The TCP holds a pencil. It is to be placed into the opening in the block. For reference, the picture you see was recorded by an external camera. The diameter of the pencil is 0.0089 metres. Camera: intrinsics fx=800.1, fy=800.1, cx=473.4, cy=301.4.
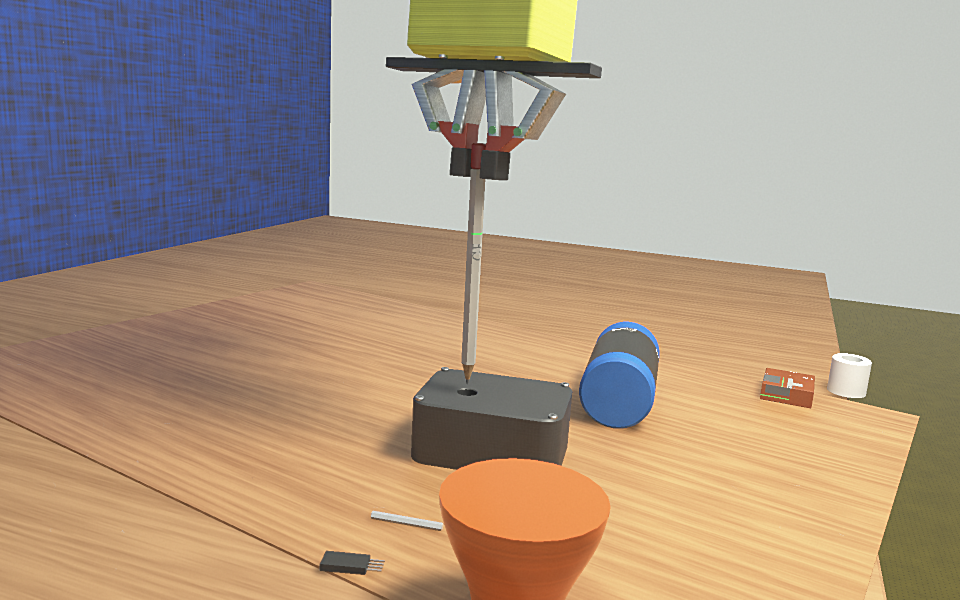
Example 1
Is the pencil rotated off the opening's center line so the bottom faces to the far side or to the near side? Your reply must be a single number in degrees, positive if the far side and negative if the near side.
0
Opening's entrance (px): (467, 392)
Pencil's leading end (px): (467, 384)
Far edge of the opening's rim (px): (467, 388)
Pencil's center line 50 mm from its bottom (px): (471, 303)
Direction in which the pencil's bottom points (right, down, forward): [-0.05, 0.97, 0.25]
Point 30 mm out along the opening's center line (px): (469, 344)
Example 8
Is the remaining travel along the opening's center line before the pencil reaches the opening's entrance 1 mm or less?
No
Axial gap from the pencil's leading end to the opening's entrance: 5.3 mm
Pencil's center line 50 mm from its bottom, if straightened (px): (471, 303)
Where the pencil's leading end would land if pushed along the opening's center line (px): (466, 392)
